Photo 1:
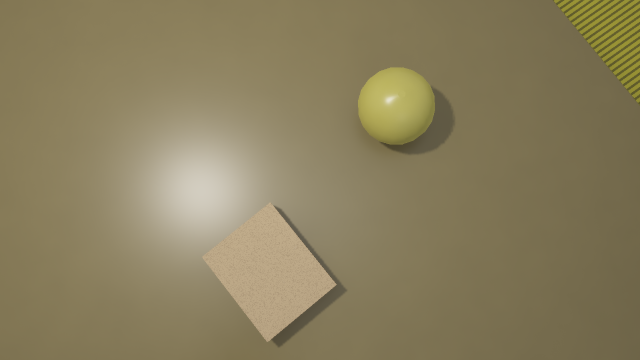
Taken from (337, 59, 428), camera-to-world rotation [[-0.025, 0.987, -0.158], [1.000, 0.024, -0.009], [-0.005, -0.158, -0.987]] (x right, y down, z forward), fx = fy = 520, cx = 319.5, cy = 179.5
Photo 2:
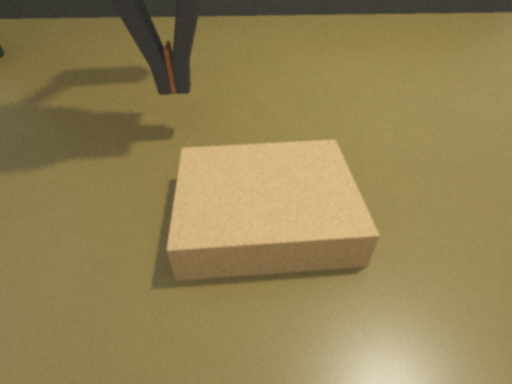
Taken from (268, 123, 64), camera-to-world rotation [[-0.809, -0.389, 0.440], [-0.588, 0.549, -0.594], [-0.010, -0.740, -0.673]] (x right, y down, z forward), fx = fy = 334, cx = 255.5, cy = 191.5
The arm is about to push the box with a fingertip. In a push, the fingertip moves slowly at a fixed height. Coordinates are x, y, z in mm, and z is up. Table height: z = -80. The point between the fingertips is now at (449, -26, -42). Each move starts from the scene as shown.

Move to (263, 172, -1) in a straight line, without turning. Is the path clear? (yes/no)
yes

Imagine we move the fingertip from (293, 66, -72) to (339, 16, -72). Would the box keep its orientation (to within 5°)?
Yes

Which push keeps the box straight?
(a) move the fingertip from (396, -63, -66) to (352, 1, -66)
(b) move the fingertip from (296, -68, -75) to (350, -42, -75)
(a)

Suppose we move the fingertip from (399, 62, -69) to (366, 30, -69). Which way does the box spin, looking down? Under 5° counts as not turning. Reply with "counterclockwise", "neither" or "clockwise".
neither

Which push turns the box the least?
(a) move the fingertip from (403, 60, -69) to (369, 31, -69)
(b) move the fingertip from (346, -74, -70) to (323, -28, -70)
(a)

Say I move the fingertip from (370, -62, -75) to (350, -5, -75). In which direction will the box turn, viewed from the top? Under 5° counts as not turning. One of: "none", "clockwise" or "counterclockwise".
none

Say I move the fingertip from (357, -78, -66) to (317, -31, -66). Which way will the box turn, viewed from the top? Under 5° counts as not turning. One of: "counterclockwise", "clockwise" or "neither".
clockwise

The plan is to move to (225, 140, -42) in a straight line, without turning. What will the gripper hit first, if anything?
The ball

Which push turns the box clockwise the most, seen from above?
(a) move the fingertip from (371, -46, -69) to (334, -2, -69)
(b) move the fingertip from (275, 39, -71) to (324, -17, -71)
(a)

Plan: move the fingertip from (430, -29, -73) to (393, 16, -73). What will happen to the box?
It slides, and turns counterclockwise by about 15° (seen from above).

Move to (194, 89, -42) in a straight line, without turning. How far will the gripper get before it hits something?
About 265 mm

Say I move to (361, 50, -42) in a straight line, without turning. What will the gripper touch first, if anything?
Nothing

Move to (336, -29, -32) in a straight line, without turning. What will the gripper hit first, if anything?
Nothing

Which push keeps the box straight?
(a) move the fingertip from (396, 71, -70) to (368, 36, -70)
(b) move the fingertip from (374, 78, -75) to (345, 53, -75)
(a)

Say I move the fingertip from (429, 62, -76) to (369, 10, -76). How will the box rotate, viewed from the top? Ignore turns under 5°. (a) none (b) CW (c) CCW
b
